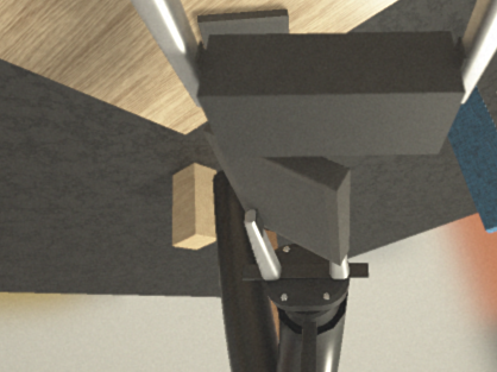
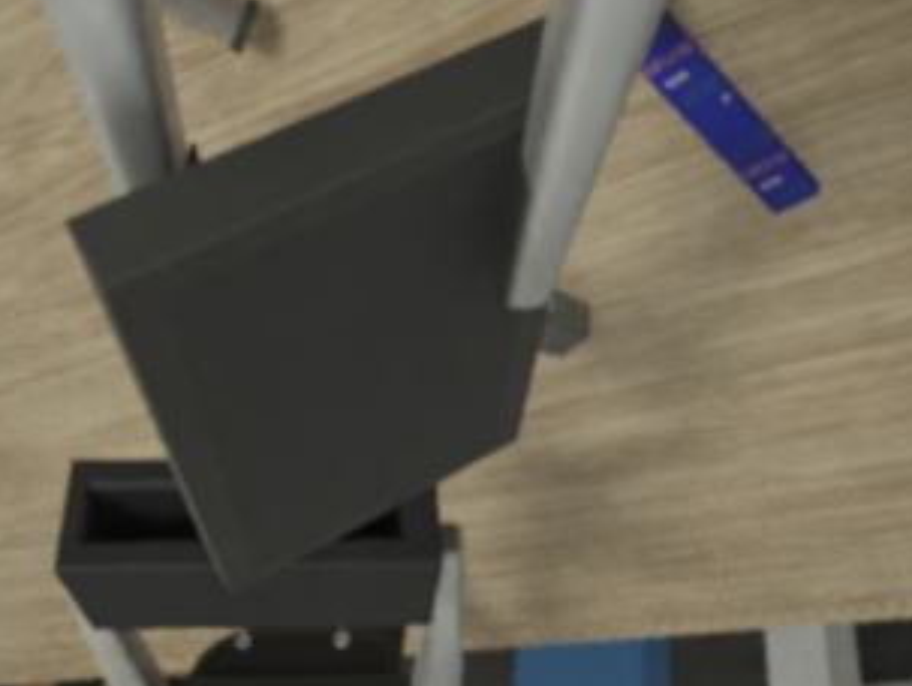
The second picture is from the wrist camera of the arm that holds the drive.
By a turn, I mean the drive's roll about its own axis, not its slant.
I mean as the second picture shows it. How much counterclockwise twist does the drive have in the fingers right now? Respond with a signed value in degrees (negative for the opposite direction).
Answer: 29
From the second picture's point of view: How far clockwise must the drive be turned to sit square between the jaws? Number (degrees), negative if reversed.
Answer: 29
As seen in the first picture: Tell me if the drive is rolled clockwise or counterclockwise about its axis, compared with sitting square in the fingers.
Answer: clockwise
